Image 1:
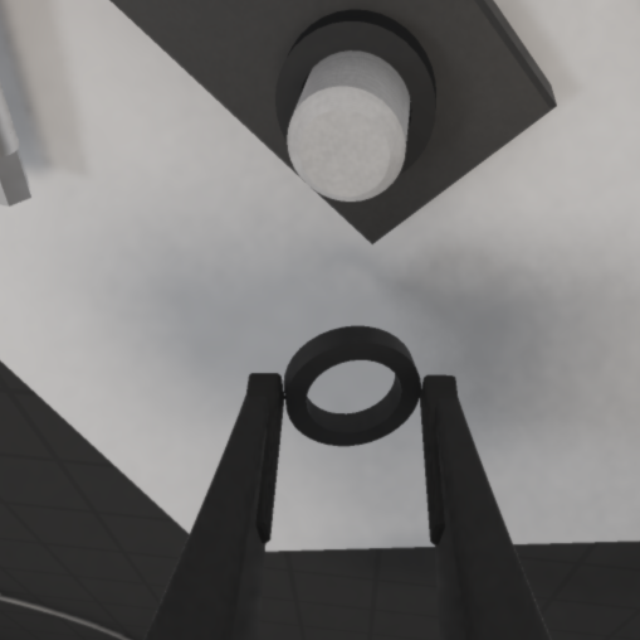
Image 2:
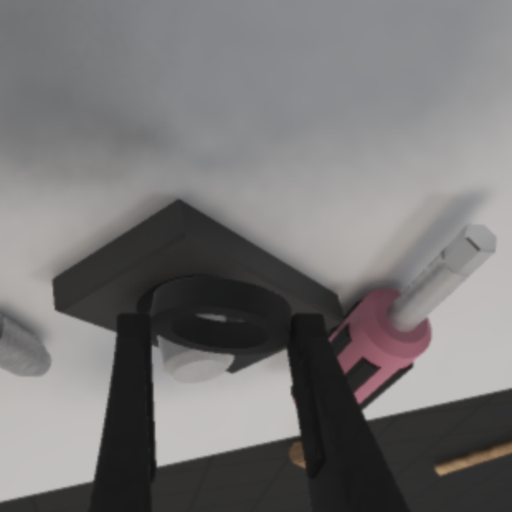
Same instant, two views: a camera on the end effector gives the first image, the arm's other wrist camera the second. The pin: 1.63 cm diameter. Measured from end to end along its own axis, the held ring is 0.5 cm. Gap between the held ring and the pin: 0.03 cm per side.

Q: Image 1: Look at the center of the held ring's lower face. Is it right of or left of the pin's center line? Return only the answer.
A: Right
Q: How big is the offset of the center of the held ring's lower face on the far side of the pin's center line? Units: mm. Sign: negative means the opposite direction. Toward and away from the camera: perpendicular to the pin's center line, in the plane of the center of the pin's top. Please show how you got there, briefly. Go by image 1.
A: Image 1: leading end at (349, 379), pin at (344, 155)
Image 2: leading end at (222, 304), pin at (199, 372)
Let g be the gap along the axis, d the offset away from image 1's camera, and s the offset to the right in image 1
s ≈ 7.1 mm
In image 1 it looks 36.6 mm out along the axis: 0.47 g + 0.88 d - 0.08 s = 36.6
In image 2 it looks -10.8 mm out along the axis: 0.92 g - 0.37 d - 0.12 s = -10.8
Solving: g = 5.1 mm, d = 39.5 mm
Answer: 39.5
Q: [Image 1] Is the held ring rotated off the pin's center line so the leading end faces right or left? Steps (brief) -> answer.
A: Leading end at (349, 379)
10 mm back along its center line: (359, 417)
If it were straight, that would be at (343, 423)
The difference has a component of 14.3 px right
At about 5.86 px/mm, that's 14.3 / 5.86 = 2.4 mm
Its back end leans asin(2.4 / 10) = 14° that way, so its leading end points left
Answer: Left
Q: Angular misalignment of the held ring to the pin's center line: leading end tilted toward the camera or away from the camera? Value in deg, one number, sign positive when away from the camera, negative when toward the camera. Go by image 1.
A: 12
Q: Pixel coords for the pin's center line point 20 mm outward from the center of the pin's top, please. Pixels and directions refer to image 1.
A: (322, 244)
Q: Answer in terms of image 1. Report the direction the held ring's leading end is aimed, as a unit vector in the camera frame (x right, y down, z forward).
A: [-0.17, -0.63, 0.76]
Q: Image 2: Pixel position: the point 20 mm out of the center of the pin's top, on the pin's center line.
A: (215, 457)
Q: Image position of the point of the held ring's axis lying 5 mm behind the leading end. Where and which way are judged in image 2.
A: (219, 331)
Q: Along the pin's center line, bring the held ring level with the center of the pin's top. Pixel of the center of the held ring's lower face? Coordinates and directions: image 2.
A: (217, 280)
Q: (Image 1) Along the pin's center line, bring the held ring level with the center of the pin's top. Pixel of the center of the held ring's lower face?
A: (352, 359)
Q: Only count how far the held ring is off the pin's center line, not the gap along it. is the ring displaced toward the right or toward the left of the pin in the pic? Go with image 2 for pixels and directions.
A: toward the right
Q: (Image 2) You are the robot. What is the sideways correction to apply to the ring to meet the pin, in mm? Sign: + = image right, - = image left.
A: -6.9 mm
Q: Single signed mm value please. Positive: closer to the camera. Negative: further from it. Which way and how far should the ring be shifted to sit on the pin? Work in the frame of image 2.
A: -39.7
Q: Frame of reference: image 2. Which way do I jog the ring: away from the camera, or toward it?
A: away
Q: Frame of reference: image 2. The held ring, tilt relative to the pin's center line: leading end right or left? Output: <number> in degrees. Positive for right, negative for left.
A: 17
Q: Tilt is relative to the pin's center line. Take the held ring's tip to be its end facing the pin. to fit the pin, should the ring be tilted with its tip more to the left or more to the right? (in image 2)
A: left
